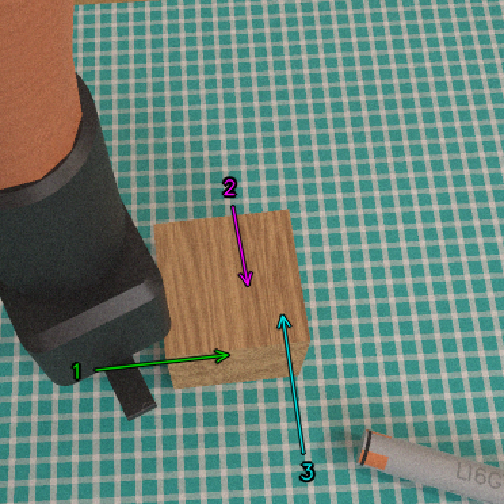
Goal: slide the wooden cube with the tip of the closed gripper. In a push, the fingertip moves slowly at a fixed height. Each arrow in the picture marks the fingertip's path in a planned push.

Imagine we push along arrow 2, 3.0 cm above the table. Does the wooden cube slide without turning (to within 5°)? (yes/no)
no
